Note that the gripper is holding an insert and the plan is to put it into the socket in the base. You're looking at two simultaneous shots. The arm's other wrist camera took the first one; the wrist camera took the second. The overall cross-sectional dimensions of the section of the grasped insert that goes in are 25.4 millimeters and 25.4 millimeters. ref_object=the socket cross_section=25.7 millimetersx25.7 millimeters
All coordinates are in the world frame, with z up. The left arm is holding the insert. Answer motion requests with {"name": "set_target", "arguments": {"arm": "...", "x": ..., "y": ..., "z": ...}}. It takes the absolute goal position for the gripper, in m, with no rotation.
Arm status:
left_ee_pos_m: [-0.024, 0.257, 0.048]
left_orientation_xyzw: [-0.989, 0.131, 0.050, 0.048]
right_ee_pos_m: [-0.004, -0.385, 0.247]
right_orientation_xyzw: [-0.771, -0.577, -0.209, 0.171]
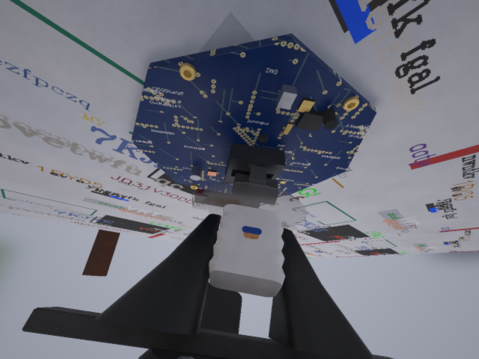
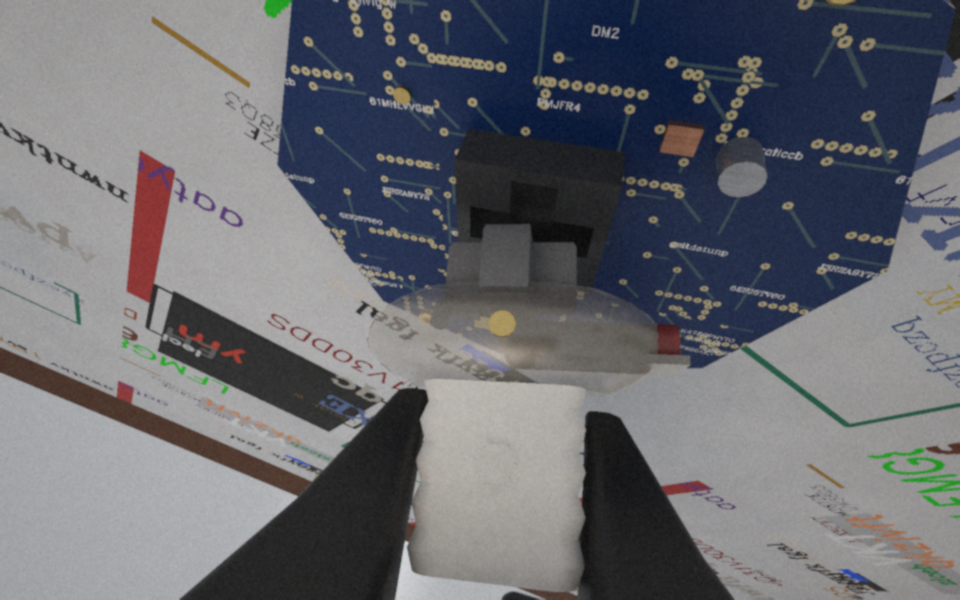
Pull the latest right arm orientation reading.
[-0.771, -0.577, -0.209, 0.171]
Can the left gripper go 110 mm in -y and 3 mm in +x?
{"name": "set_target", "arguments": {"arm": "left", "x": -0.021, "y": 0.147, "z": 0.048}}
